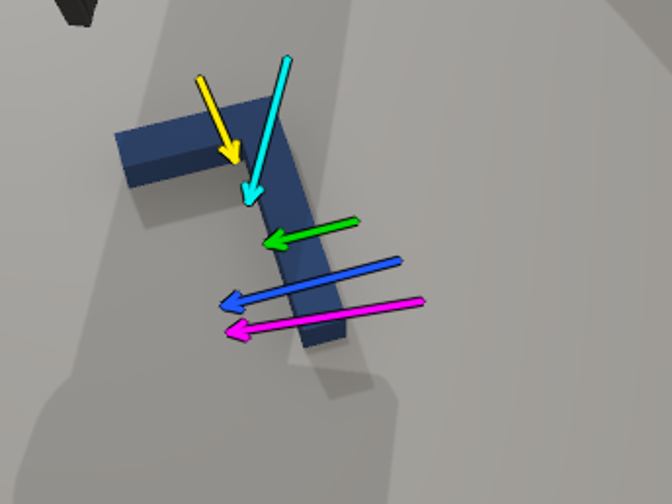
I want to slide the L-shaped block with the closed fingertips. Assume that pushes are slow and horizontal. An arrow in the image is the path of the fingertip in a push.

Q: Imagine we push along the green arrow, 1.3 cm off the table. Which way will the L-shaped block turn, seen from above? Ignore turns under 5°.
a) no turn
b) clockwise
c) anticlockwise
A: b
